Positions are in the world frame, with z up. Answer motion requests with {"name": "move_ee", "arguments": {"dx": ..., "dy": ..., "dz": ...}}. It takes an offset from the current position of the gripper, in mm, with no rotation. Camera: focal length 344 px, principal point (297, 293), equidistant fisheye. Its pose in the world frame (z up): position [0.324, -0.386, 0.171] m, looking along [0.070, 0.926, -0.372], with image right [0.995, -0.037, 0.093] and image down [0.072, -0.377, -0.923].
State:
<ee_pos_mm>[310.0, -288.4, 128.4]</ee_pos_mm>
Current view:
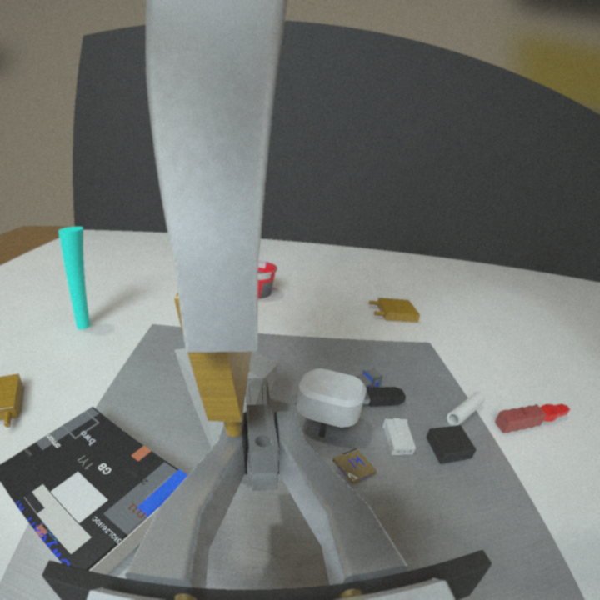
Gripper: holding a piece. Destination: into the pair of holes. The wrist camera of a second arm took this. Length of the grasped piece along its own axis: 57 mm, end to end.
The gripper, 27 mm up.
{"name": "move_ee", "arguments": {"dx": 0.0, "dy": 0.0, "dz": 27.0}}
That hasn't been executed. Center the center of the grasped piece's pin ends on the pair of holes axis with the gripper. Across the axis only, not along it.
{"name": "move_ee", "arguments": {"dx": 7.8, "dy": -1.9, "dz": 0.3}}
